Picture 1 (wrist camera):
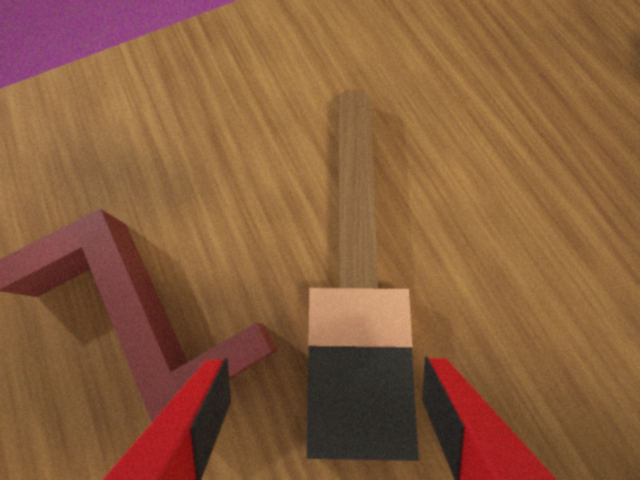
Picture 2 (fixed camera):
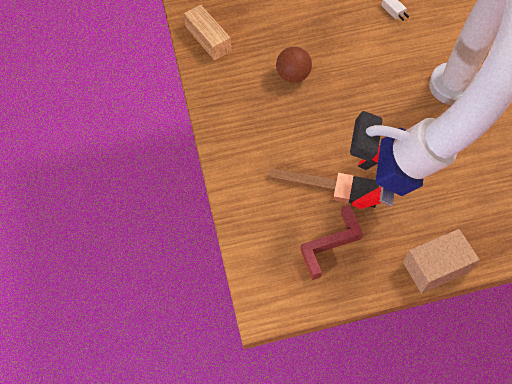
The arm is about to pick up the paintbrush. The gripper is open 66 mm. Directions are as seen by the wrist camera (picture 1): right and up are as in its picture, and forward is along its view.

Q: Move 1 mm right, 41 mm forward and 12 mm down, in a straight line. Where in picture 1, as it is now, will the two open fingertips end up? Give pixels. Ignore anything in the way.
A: (254, 370) and (397, 369)

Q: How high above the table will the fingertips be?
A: 6 mm

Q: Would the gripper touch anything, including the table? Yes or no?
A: Yes

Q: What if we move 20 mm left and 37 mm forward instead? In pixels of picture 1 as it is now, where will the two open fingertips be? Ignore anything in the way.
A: (206, 346) and (353, 345)

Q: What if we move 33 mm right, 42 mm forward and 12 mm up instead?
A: (323, 317) and (465, 315)

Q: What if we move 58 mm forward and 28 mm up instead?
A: (259, 278) and (388, 277)

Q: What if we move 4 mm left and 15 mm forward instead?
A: (228, 364) and (399, 363)
